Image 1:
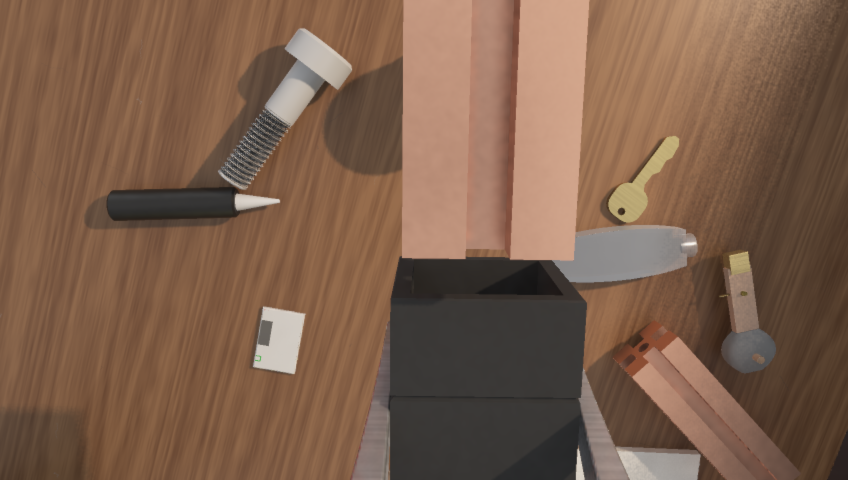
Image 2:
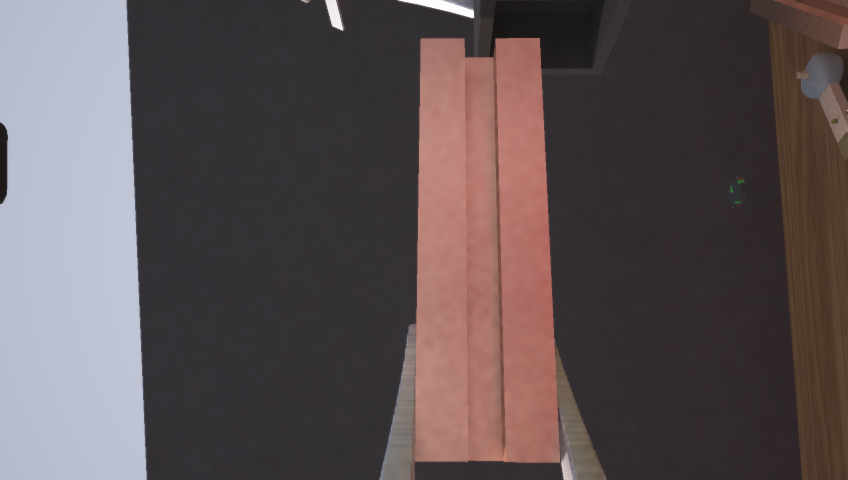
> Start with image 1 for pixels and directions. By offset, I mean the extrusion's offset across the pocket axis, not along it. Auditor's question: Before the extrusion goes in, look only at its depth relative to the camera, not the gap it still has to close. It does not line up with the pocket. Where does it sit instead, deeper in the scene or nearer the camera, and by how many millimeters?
Nearer the camera, 20 mm

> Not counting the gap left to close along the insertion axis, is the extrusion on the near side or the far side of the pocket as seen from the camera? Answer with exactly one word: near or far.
near

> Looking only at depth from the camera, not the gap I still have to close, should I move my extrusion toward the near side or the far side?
Toward the far side.
